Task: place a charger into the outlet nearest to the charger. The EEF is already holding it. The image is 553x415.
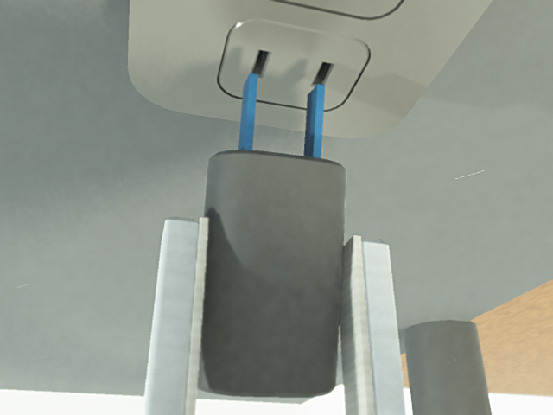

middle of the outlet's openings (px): x=291, y=70
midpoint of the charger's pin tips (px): x=283, y=83
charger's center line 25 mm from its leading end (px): x=274, y=215
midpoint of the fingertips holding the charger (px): x=276, y=236
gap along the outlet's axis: 6.4 mm
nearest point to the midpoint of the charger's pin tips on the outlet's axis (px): x=292, y=95
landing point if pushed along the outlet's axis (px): x=283, y=57

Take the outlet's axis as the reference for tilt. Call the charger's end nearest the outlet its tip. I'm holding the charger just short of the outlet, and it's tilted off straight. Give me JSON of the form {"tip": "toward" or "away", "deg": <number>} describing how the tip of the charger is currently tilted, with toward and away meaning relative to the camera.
{"tip": "toward", "deg": 21}

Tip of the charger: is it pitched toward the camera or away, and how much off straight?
Toward, 21°

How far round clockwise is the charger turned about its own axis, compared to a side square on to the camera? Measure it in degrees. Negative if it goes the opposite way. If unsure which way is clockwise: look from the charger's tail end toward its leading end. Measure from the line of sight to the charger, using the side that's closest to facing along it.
13

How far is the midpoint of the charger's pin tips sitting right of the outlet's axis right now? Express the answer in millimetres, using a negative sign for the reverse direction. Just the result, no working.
-1.5

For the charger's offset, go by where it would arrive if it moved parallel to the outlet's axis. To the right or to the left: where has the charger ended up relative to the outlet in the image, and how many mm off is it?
To the left, 1.5 mm

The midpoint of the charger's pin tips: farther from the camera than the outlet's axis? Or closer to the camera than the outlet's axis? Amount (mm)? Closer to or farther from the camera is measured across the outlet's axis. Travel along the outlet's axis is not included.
3.4 mm closer
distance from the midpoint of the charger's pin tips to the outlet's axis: 3.7 mm
